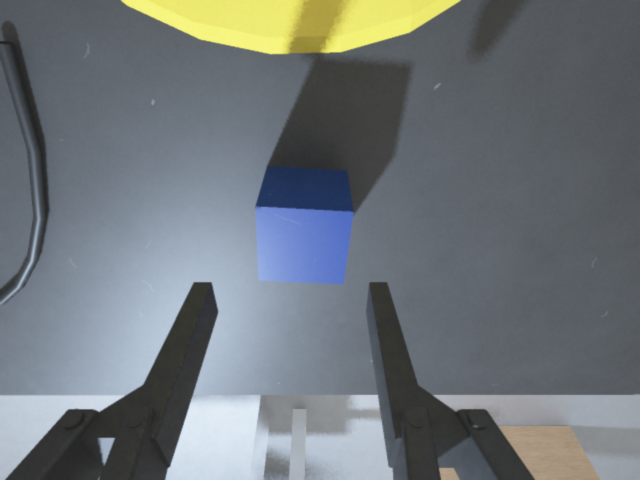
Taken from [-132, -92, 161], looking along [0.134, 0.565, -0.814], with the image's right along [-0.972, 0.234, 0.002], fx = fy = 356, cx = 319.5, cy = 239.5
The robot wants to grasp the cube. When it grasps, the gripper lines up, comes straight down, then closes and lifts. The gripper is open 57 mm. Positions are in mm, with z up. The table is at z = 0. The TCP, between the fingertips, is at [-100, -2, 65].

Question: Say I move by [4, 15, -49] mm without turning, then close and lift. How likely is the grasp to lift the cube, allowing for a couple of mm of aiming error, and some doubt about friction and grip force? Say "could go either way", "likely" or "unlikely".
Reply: likely

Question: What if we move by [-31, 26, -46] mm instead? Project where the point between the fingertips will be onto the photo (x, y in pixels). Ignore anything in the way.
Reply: [368, 259]

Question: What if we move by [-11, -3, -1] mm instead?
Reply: [317, 286]

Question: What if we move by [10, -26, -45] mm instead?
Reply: [260, 188]

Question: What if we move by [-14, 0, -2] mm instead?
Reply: [328, 288]
